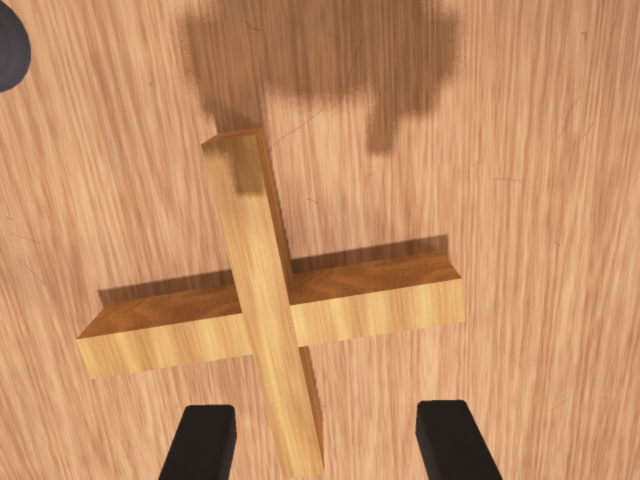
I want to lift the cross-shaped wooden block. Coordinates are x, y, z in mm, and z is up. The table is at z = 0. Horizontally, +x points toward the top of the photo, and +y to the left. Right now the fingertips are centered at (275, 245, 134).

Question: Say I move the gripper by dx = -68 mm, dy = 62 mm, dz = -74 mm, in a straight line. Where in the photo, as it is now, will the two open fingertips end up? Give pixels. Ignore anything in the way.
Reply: (120, 432) and (213, 430)

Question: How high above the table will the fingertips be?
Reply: 60 mm

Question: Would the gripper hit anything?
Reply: No.
